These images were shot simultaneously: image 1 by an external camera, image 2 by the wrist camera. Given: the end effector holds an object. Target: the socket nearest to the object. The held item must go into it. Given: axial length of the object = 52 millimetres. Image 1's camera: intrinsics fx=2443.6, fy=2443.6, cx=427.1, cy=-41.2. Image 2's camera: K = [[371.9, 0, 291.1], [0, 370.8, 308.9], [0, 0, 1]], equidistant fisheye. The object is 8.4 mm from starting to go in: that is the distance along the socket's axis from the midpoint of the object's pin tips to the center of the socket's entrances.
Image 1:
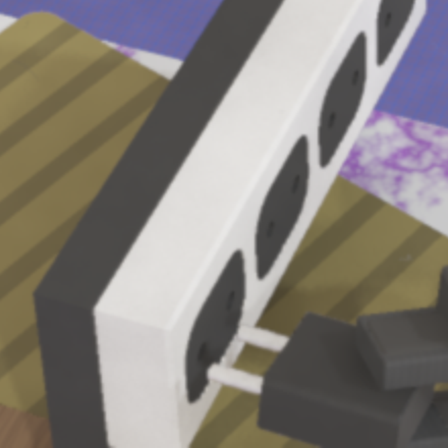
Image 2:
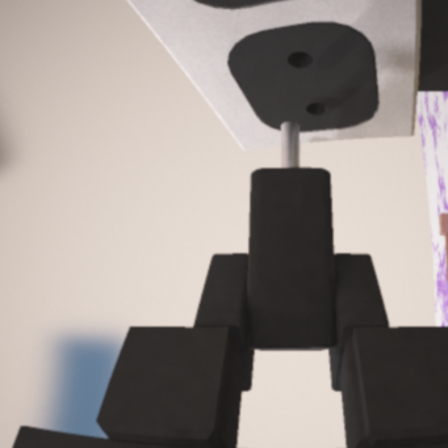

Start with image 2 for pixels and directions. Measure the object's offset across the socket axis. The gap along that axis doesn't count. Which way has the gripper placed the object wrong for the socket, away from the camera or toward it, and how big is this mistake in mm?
Away from the camera, 14.7 mm.
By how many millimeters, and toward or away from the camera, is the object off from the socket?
14.7 mm away from the camera.
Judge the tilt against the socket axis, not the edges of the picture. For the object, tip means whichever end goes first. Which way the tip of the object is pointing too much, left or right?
It points too much to the left.
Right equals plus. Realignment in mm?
4.4 mm
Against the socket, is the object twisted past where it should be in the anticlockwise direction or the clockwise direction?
clockwise
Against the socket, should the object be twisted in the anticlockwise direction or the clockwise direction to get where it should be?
anticlockwise
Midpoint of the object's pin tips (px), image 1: [224, 351]
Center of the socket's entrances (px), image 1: [216, 326]
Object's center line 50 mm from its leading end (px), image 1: [408, 406]
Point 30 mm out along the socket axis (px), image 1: [322, 356]
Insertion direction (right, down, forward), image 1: [-0.94, -0.22, 0.25]
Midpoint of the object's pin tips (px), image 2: [290, 145]
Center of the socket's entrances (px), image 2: [309, 86]
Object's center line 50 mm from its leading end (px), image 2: [291, 339]
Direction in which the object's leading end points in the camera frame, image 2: [-0.01, -0.99, 0.13]
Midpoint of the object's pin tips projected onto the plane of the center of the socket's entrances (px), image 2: [291, 120]
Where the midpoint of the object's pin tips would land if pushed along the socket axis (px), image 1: [194, 342]
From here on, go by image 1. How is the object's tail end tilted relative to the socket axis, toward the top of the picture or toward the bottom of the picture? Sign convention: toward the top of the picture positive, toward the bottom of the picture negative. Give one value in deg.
-1
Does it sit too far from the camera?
No.
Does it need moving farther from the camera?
Yes.
